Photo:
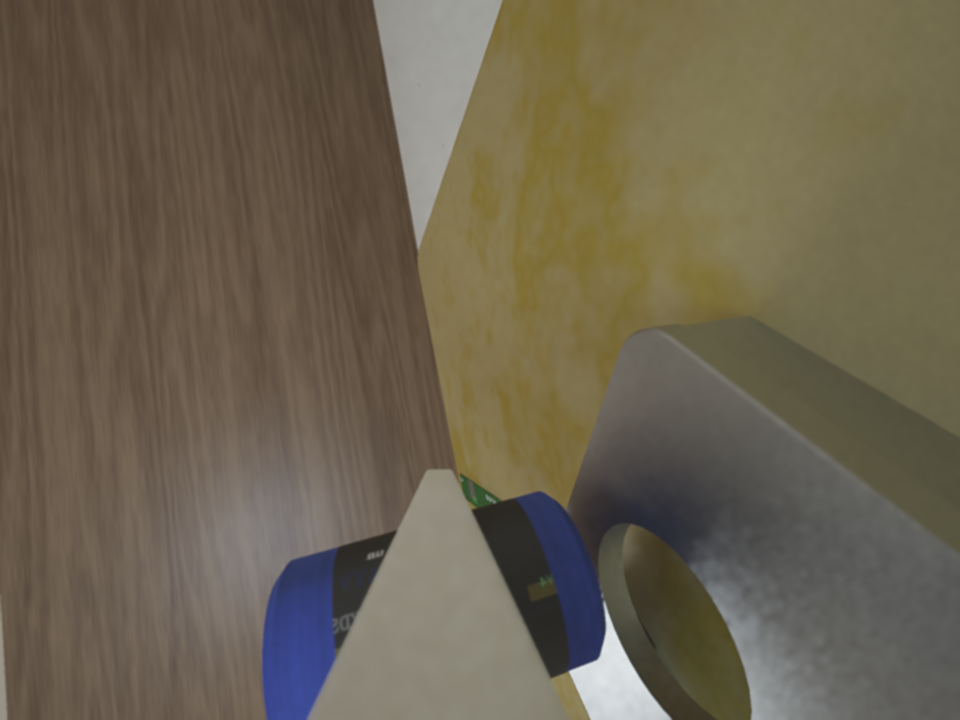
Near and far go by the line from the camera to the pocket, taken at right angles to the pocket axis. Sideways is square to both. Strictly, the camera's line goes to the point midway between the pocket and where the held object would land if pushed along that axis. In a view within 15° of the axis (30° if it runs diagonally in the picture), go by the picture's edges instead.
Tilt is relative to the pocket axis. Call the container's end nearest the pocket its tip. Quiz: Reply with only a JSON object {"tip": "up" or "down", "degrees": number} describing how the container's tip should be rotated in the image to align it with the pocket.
{"tip": "up", "degrees": 2}
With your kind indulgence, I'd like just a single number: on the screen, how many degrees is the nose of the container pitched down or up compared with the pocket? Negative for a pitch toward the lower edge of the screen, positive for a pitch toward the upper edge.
-2°
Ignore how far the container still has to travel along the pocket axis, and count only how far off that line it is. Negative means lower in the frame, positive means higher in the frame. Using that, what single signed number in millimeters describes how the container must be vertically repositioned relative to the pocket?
-13.1 mm
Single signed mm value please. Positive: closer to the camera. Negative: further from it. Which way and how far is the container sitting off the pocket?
-10.6
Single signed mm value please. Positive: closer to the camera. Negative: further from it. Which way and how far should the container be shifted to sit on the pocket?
10.6
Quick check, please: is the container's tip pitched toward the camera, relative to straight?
Yes
